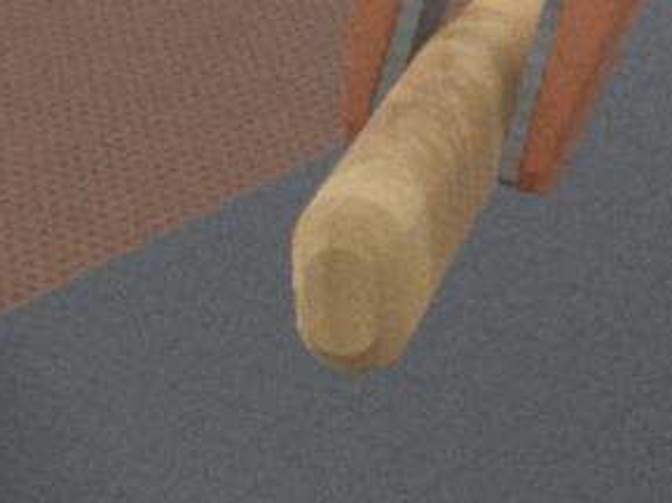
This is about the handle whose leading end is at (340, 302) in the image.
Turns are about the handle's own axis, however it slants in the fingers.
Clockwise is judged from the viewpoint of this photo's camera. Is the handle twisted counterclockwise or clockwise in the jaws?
Counterclockwise

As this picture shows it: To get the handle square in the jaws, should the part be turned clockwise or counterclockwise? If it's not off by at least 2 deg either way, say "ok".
Clockwise
